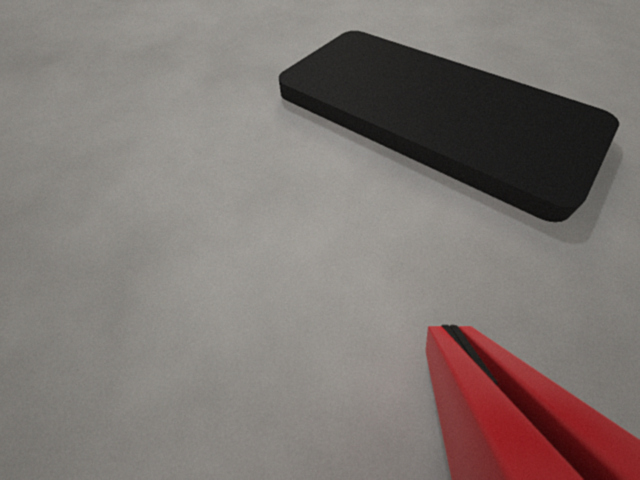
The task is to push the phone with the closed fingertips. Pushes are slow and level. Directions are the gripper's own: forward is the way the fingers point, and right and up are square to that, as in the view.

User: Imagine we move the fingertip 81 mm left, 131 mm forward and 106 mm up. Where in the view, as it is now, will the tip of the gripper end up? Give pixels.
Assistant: (256, 62)

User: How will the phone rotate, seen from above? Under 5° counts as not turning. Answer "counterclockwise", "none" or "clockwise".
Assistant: none

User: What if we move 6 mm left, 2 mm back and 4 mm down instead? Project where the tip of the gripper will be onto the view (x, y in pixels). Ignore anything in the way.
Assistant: (429, 353)
